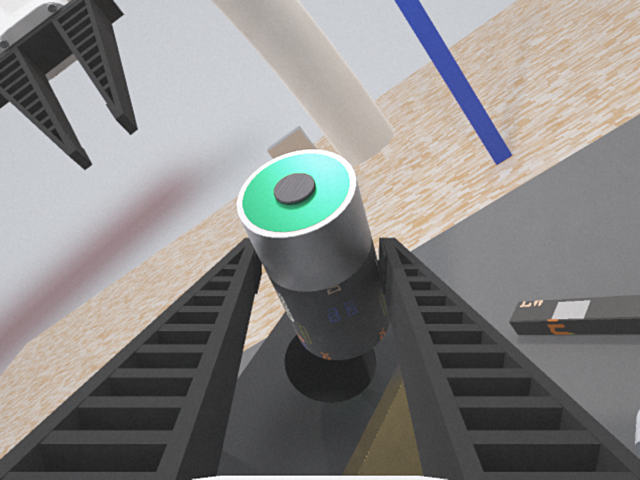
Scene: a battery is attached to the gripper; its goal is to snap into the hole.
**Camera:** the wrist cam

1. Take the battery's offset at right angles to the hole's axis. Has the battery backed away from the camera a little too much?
Yes

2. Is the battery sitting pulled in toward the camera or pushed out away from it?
Pushed out away from the camera, 3.8 mm.

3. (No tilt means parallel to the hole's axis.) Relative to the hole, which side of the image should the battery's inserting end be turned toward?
Left

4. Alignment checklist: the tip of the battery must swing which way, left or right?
left

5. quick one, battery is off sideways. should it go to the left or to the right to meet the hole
to the left
